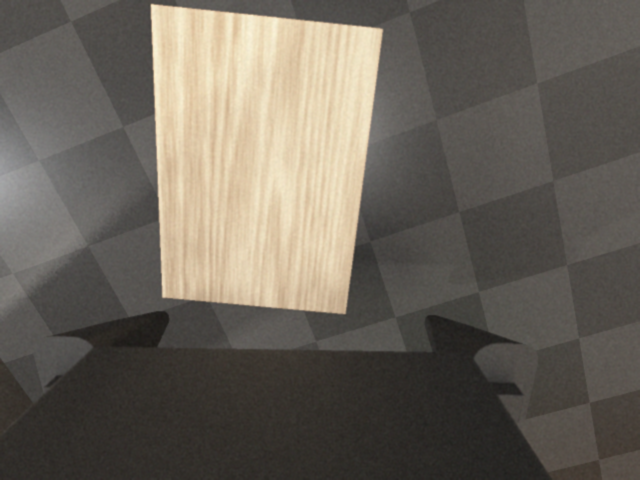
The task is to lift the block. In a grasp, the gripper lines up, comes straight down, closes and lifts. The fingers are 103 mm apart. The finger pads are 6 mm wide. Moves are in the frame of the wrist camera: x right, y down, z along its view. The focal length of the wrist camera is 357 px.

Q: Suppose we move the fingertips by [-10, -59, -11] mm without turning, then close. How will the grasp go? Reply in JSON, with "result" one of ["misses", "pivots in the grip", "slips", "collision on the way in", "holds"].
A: {"result": "holds"}
